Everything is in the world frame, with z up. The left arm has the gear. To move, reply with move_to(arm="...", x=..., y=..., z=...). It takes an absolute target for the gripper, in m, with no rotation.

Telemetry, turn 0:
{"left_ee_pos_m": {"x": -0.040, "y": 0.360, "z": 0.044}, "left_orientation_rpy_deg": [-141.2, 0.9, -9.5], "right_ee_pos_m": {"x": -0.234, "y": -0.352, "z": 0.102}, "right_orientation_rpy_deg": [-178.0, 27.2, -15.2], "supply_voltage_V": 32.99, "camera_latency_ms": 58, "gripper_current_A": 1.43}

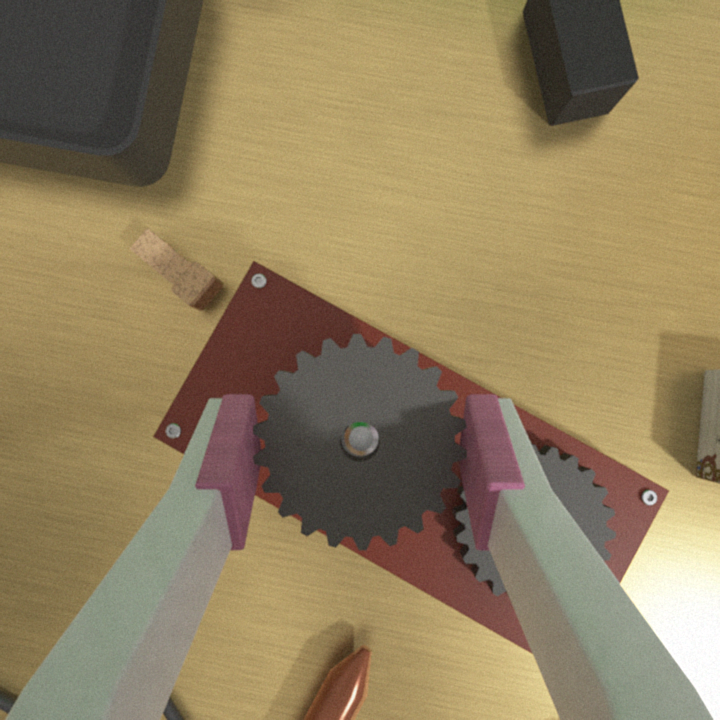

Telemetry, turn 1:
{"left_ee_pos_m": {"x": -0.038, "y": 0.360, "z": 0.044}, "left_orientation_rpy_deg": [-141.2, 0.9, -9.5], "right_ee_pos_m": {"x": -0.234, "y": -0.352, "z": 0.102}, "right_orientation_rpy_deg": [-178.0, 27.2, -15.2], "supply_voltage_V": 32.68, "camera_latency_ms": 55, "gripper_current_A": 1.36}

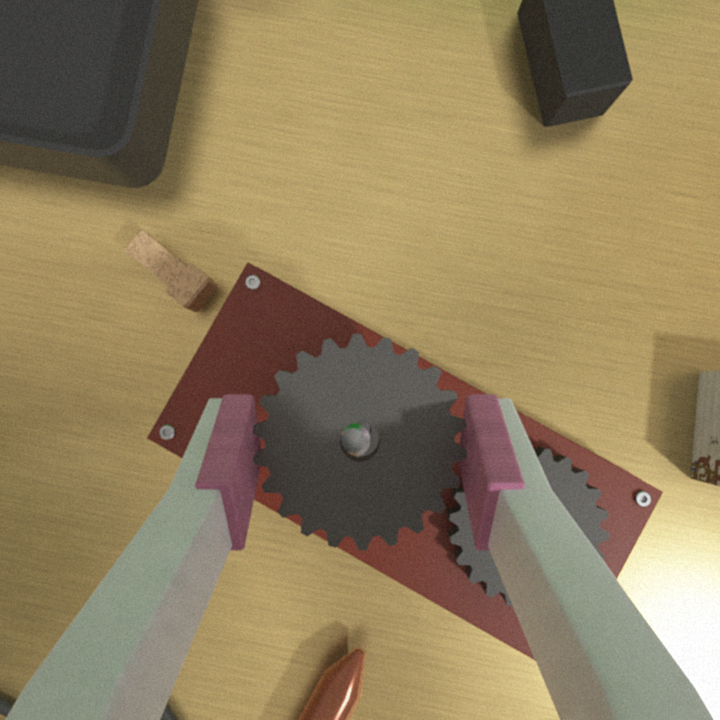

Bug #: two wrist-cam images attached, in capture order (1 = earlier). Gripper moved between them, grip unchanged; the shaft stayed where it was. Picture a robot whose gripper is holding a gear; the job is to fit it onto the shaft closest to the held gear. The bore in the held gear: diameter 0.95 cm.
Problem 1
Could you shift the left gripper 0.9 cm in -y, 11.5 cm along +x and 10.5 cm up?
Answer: move_to(arm="left", x=0.077, y=0.351, z=0.149)
